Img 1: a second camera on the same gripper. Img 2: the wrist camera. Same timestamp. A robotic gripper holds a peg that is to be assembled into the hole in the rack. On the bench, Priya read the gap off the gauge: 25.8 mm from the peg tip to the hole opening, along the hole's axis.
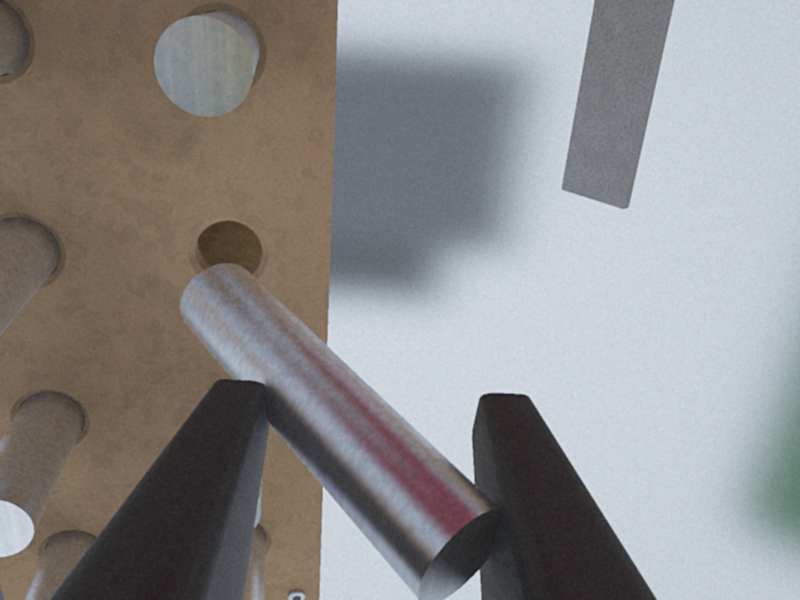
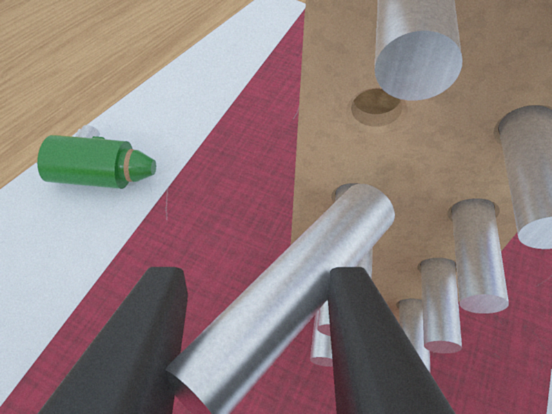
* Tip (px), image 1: x=218, y=298
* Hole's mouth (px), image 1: x=228, y=253
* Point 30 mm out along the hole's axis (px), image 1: x=215, y=329
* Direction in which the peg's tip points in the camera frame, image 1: [-0.63, -0.48, 0.61]
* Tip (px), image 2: x=369, y=207
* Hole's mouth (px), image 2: x=376, y=111
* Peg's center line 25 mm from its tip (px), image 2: x=297, y=284
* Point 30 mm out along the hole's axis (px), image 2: x=372, y=216
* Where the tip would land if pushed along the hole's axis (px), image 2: x=373, y=120
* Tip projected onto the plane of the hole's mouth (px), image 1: x=229, y=239
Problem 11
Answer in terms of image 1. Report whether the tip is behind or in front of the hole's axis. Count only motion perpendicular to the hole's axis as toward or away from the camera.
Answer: In front
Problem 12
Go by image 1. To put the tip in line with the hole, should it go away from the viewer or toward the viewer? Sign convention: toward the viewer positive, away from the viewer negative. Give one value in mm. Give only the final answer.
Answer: -3
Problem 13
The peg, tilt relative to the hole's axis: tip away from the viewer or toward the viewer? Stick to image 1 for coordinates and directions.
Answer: Toward
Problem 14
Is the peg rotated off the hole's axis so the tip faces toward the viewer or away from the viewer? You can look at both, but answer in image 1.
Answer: Toward
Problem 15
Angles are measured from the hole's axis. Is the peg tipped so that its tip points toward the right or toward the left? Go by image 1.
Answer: Its tip points toward the left.
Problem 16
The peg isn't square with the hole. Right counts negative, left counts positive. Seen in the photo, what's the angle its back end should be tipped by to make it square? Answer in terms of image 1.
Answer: 31.2°
